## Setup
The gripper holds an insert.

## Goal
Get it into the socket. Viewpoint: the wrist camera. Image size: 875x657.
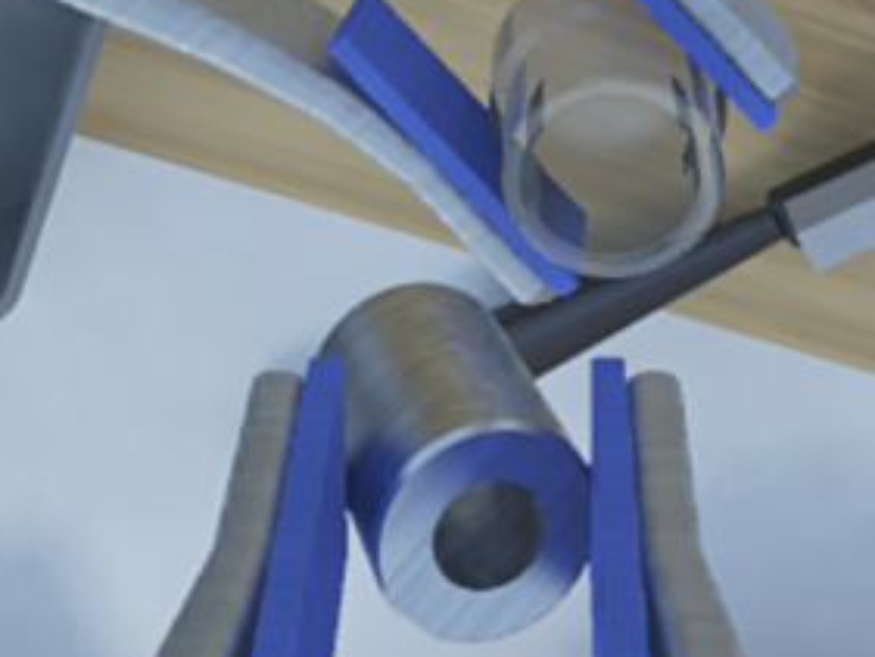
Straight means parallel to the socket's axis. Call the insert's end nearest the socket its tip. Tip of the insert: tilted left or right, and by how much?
Left by 17°

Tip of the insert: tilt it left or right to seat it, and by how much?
Right by 17°

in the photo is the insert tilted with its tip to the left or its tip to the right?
left

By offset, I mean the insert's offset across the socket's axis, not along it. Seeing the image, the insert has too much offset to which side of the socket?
The left

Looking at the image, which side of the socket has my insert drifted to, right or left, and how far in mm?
Left, 16 mm

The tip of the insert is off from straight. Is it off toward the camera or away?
away
